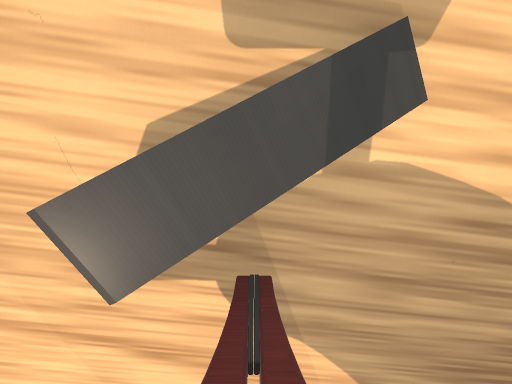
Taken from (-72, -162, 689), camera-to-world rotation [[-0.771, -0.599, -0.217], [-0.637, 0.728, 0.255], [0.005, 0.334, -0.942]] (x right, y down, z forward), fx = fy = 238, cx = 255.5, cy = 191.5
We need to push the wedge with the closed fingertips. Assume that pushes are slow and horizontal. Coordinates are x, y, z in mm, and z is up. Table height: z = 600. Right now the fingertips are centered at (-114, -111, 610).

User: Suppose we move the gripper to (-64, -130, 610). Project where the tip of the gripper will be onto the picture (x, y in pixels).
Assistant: (174, 167)

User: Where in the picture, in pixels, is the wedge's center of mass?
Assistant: (231, 160)

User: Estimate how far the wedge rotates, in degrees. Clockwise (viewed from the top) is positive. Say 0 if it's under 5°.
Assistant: 25
